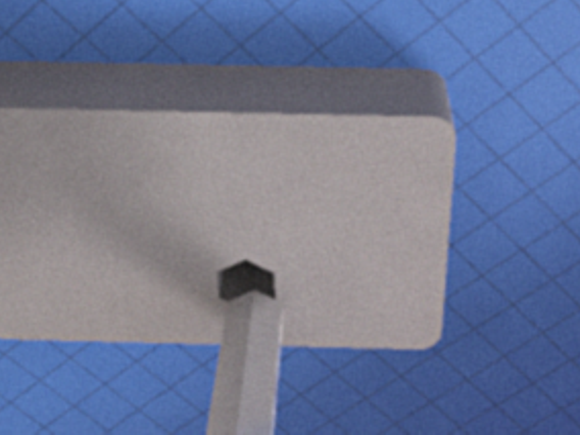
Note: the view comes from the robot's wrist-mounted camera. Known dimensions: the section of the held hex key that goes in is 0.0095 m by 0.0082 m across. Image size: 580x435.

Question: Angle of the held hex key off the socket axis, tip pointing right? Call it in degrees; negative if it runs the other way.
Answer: 0
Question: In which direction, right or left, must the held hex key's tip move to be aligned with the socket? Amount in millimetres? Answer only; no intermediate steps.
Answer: 2 mm left
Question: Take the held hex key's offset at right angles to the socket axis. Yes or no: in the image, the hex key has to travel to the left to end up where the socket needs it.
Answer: Yes
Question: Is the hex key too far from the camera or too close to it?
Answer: Too far from the camera, by 5 mm.
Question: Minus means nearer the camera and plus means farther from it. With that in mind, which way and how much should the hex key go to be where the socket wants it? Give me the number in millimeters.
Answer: -5 mm
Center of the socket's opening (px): (246, 285)
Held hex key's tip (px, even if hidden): (255, 311)
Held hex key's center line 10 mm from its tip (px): (248, 365)
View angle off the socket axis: 43°
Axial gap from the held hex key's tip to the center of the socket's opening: 0 mm
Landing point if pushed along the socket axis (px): (255, 310)
